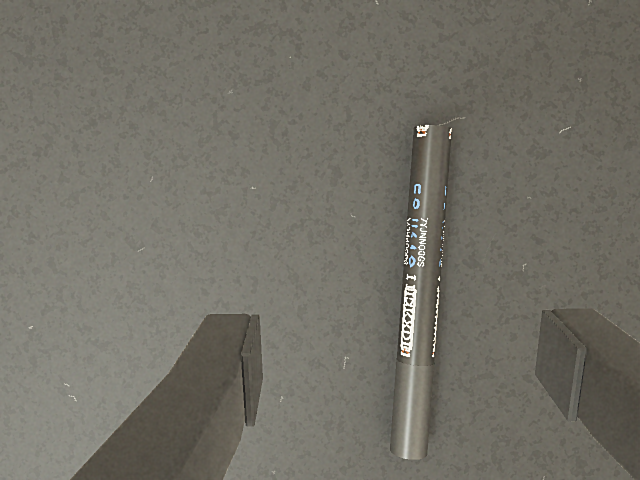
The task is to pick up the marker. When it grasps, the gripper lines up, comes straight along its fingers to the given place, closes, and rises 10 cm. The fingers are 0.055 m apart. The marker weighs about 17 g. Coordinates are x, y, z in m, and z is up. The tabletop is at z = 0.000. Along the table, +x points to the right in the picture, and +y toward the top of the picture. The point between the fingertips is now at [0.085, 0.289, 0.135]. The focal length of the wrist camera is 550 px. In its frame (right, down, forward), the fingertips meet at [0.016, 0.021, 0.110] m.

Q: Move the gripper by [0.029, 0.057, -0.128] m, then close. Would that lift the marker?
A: Yes
